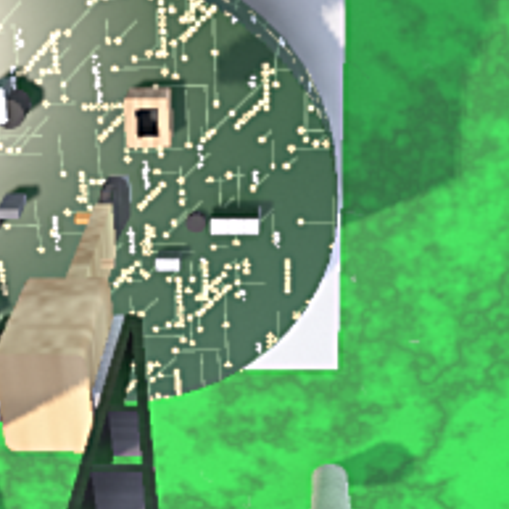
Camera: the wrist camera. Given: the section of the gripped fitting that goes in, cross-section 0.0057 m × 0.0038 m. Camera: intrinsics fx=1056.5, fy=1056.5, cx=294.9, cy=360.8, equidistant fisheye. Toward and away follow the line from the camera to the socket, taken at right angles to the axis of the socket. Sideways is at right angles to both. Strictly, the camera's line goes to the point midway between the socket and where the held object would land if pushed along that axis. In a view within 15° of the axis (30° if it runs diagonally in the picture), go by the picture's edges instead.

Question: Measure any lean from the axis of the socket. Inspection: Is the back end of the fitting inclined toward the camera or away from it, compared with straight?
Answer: The back end is inclined 2° toward the camera.

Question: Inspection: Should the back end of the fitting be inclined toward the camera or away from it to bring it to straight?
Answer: The back end should be inclined 2° away from the camera.

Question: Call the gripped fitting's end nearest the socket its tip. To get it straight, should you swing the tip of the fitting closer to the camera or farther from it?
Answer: closer

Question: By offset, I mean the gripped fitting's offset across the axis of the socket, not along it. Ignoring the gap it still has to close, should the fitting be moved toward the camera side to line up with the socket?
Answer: Yes
